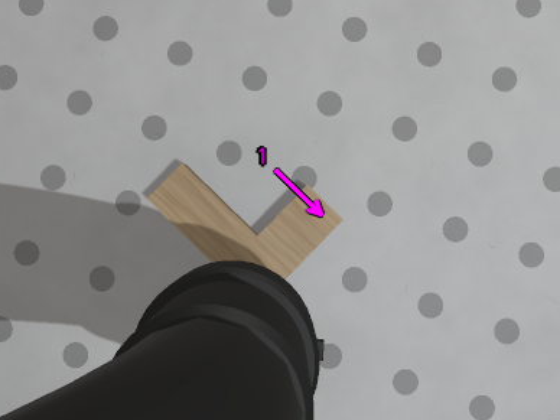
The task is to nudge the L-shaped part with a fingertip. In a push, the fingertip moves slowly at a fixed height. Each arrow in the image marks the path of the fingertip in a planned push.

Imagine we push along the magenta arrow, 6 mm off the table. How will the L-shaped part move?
It slides, and turns clockwise by about 25° (seen from above).
